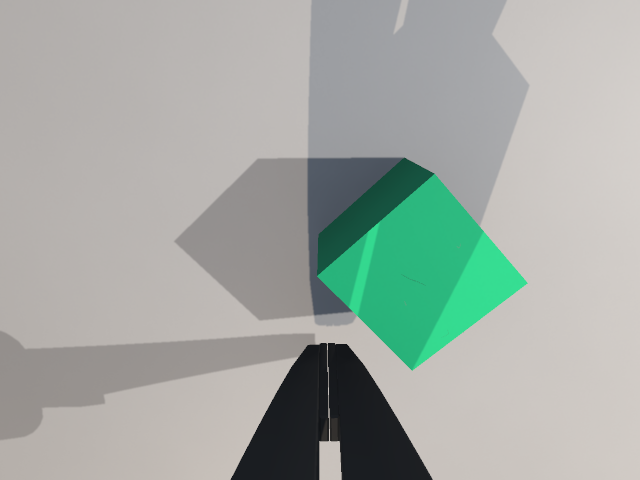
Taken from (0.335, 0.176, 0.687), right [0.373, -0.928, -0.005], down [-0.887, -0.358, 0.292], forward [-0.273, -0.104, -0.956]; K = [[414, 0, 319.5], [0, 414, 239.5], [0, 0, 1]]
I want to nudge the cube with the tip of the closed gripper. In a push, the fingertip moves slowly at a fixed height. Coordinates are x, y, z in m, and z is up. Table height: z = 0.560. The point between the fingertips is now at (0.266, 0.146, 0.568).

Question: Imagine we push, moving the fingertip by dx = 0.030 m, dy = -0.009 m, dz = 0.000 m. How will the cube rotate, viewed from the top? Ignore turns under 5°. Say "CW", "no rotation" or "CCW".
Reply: CCW
